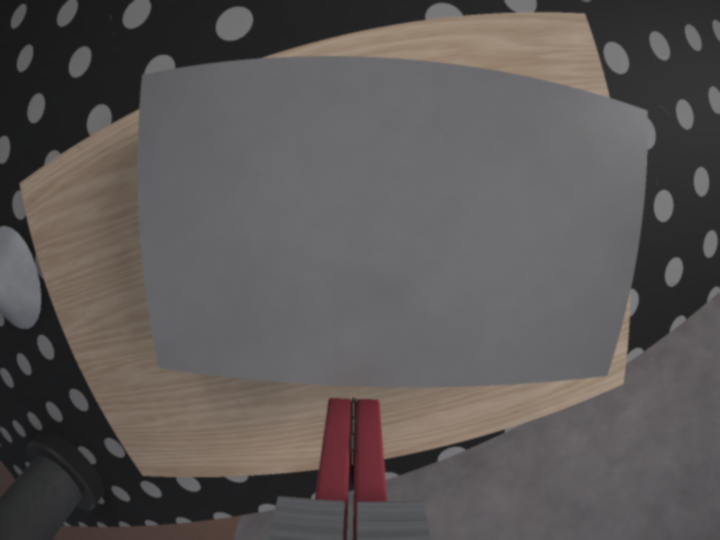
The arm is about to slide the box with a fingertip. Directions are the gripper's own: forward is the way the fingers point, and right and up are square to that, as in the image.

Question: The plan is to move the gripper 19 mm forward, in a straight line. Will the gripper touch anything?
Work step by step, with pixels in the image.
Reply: Path of the gripper's tip: (353, 414) to (354, 392)
Height above the table: 42 mm to 22 mm
Nothing is in the way.
Answer: No.

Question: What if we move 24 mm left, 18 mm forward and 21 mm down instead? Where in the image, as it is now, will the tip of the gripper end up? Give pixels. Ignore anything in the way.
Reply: (309, 422)

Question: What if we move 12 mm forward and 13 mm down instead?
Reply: (353, 419)

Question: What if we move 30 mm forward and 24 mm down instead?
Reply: (353, 416)

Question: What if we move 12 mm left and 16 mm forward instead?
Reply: (330, 394)

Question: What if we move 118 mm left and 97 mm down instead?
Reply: (174, 504)
